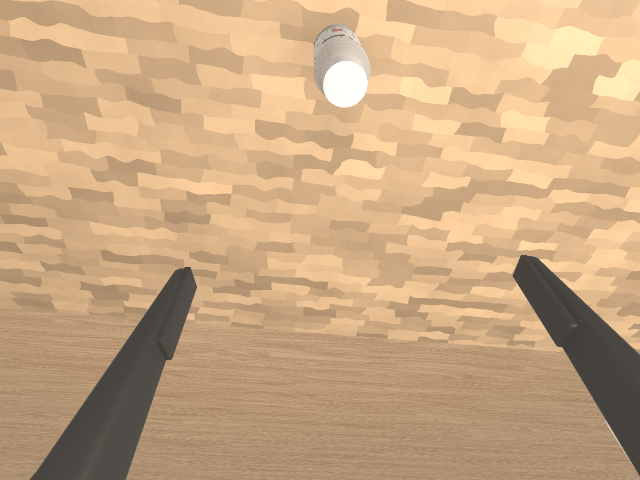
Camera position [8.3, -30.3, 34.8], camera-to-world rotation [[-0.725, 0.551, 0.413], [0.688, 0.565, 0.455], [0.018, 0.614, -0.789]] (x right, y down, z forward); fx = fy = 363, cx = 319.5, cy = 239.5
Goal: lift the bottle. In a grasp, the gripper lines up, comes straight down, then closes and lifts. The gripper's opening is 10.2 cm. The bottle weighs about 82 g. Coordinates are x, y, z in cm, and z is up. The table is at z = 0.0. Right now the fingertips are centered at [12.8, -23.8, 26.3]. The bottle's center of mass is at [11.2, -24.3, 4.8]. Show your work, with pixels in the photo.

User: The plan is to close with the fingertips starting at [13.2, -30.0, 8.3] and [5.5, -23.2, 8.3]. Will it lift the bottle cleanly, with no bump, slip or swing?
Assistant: Open fingertips: [260, 29] and [421, 23]
Their height above the table: 8.3 cm
Way in: clear.
Between the pads: nothing. They close 0.8 cm to the side of it.
Answer: No
